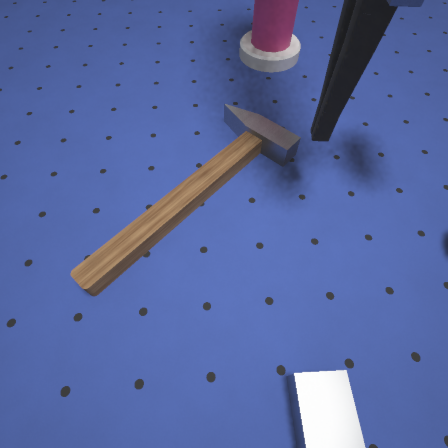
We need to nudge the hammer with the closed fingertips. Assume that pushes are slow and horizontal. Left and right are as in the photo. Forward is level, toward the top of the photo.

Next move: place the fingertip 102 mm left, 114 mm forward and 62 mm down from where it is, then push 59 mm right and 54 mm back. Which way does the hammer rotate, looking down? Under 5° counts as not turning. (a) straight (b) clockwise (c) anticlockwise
b
